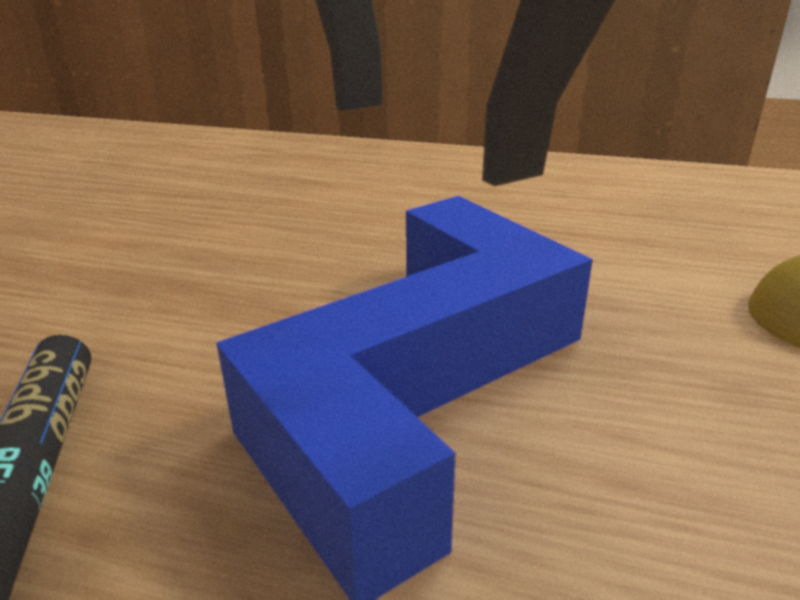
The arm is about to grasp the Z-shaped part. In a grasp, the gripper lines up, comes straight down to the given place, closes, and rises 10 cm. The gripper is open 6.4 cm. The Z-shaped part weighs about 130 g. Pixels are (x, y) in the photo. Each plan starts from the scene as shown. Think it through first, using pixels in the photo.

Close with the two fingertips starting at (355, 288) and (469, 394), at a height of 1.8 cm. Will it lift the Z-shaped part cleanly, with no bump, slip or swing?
Way in: clear.
The fingers overlap it by 1.2 cm from their tips.
Width at the pads: 2.4 cm
Once gripped, the pads press on it head-on.
Weight: about 130 g
Center of mass: (423, 340), 0.5 cm horizontally from the middle of where it's gripped
The pads can hold that.
Answer: Yes.

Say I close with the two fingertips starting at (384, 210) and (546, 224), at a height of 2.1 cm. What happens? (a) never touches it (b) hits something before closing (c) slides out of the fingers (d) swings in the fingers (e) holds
Way in: clear.
The fingers overlap it by 0.9 cm from their tips.
They meet a corner or a slope.
That's too steep for friction to hold.
Answer: c
